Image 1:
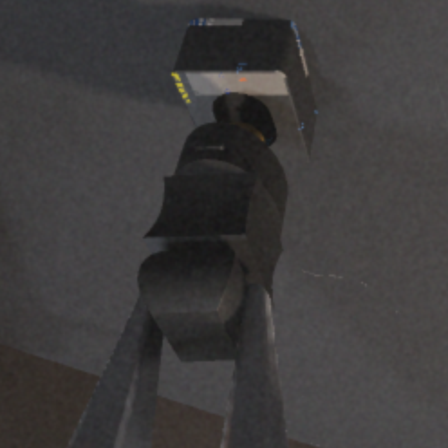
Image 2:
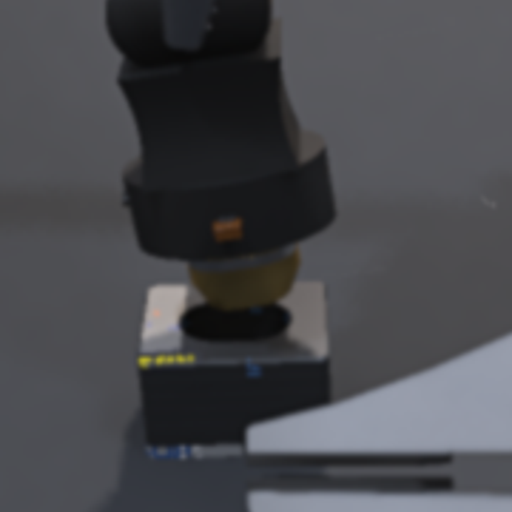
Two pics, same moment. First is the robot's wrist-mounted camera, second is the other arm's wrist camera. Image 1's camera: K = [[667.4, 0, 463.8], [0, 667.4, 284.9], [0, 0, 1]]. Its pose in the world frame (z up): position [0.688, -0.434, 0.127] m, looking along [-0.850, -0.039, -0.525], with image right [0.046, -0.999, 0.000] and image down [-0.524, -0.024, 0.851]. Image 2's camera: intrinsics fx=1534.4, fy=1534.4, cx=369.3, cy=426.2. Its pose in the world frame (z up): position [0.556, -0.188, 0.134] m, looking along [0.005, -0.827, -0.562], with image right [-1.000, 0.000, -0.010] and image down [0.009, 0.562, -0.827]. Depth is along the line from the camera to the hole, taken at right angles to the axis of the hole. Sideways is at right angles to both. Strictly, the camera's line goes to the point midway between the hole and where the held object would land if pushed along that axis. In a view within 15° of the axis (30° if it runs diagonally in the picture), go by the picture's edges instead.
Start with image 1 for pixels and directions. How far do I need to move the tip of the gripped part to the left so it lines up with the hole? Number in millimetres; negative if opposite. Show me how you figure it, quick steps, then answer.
Tip at (244, 145), hole at (245, 122)
Gap along the axis ≈ 4.7 mm
Pushed straight in, it lands at (248, 130)
Its miss has a component of 4.4 px to the right
Scale that way ≈ 4.73 px/mm
Offset = 4.4 / 4.73 = 0.9 mm
Final answer: 0.9
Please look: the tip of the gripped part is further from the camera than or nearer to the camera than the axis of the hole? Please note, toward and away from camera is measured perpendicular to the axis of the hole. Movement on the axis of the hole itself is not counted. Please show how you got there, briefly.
Image 1: tip at (244, 145), hole at (245, 122)
Image 2: tip at (250, 293), hole at (235, 320)
Let g be the gap along the axis, d the offset away from image 1's camera, and s the offset to the right in image 1
s ≈ 0.9 mm
In image 1 it looks 5.0 mm out along the axis: 0.73 g + 0.68 d = 5.0
In image 2 it looks 3.9 mm out along the axis: 0.87 g - 0.23 d + 0.44 s = 3.9
Solving: g = 4.7 mm, d = 2.4 mm
Final answer: Further
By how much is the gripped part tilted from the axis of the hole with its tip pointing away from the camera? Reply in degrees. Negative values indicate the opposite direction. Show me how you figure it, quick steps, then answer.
Tip at (244, 145)
50 mm back along its center line: (200, 328)
If it were straight, that would be at (197, 346)
The difference has a component of 15.6 px nearer to the camera
At about 2.38 px/mm, that's 15.6 / 2.38 = 6.6 mm
Its tail end leans asin(6.6 / 50) = 8° that way, so its tip points further from the camera
Final answer: 8
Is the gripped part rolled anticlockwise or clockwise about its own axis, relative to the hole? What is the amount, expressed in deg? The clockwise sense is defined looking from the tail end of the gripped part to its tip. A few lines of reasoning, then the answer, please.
Across its tip, its midline runs from (223, 146) to (265, 144)
Matched to the hole, that would run from (223, 146) to (265, 144)
So it's rolled about 0°
Final answer: 0 degrees
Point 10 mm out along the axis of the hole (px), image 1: (237, 155)
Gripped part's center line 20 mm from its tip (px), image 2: (225, 169)
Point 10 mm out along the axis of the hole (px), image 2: (231, 261)
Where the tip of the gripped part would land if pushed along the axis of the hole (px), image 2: (251, 320)
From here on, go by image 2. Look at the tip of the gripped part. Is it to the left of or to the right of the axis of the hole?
Right
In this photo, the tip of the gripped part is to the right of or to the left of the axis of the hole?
Right
